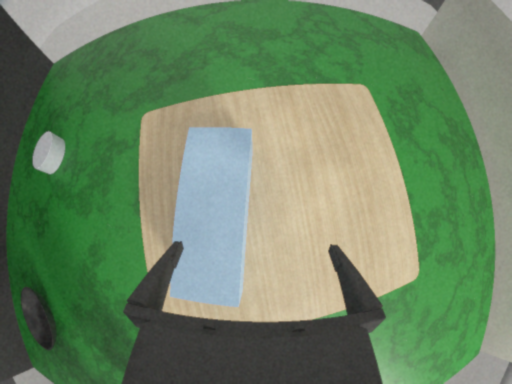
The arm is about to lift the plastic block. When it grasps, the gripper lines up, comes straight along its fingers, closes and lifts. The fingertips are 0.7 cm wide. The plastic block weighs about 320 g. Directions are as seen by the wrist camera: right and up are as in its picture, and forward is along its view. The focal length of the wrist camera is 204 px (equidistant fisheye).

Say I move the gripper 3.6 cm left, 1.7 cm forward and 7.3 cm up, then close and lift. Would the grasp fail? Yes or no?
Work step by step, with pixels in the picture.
Open fingertips: (147, 138) and (269, 135)
Their height above the table: 7.1 cm
Way in: clear.
Between the pads: nothing. They close 2.8 cm short of it.
Answer: Yes

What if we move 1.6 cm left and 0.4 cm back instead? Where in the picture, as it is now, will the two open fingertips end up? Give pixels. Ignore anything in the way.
(158, 244) and (305, 250)

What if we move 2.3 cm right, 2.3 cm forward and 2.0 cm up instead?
(224, 210) and (347, 212)

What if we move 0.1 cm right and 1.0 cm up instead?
(184, 228) and (331, 231)

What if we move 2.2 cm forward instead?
(193, 237) and (318, 239)
